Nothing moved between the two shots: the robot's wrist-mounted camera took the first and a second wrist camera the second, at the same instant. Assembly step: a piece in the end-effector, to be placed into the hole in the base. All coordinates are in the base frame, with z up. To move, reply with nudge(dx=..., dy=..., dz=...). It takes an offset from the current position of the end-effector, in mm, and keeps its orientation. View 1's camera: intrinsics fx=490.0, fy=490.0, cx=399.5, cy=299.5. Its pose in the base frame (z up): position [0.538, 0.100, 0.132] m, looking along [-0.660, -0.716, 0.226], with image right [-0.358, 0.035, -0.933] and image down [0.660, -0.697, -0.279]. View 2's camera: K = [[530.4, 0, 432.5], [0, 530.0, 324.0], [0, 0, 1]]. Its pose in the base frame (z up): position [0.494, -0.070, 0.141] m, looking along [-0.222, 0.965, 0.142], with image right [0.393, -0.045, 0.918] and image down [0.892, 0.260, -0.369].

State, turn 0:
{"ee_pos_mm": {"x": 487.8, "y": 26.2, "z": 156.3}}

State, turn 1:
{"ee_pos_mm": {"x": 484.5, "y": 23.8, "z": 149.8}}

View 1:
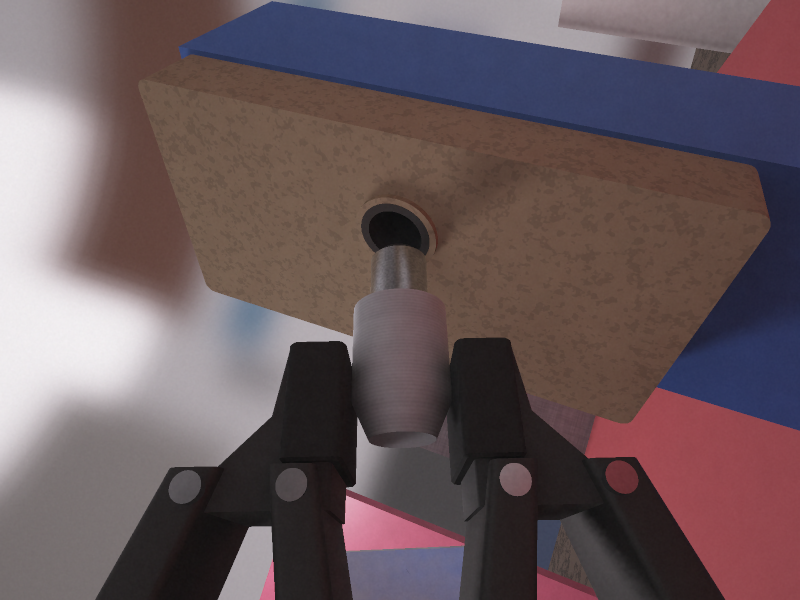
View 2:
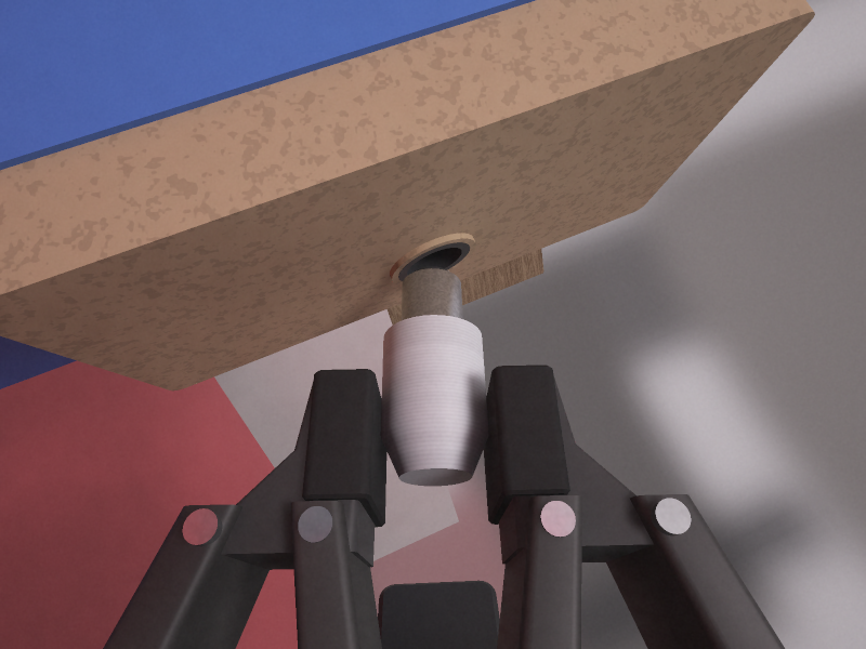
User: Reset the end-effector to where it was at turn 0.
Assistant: nudge(dx=3.3, dy=2.4, dz=6.5)
